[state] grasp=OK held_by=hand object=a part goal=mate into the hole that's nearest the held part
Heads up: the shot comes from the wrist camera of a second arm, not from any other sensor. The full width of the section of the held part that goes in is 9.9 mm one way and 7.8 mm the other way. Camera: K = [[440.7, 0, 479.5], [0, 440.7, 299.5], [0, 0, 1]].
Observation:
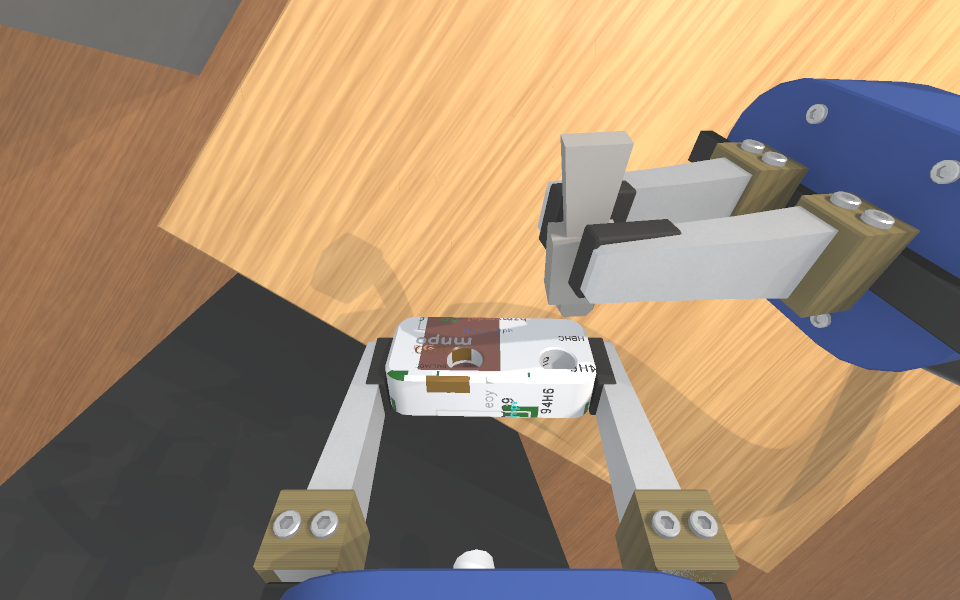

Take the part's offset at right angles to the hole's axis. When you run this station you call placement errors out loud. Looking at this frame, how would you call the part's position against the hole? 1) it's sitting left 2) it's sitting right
2
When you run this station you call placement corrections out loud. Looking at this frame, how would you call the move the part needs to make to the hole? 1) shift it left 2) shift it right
1
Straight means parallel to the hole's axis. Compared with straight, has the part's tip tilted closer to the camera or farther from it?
Farther from the camera.
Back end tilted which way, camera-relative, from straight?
Toward the camera.
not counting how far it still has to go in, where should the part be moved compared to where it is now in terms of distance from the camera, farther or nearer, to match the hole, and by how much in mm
farther, 5 mm
